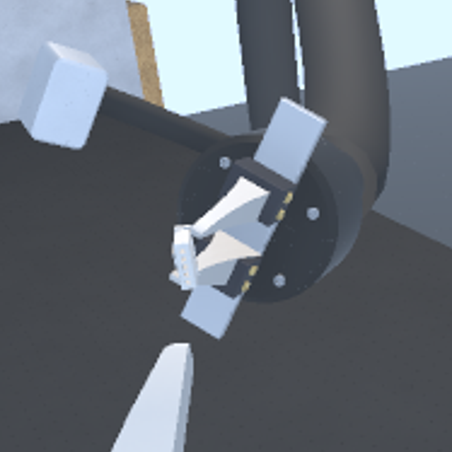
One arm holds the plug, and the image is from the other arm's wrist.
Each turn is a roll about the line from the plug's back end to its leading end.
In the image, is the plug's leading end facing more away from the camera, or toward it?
toward
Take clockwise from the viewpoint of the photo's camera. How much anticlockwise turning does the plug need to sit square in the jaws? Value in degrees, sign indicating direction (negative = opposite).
-32
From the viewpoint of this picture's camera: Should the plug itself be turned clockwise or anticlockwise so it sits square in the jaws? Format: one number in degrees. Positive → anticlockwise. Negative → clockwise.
-32
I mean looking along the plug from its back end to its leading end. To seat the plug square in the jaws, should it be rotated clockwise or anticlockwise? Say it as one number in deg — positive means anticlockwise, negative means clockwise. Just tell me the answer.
32
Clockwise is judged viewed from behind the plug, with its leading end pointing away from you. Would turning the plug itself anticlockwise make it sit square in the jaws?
yes
